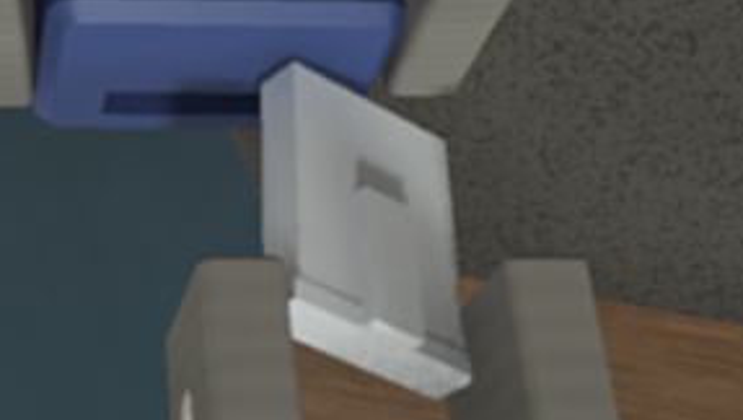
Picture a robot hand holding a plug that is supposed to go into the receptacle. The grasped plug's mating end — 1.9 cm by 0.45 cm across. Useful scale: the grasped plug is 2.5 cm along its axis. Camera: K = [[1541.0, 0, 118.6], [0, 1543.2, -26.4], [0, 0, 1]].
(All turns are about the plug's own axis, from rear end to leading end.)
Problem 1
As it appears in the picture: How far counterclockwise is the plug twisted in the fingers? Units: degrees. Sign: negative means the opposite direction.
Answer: -30.7
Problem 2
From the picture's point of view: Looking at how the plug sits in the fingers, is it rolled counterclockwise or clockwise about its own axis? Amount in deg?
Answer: clockwise, 30.7°
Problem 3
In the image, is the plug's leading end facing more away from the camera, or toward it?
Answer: away
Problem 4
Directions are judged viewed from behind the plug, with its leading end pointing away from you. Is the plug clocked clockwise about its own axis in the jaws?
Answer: yes
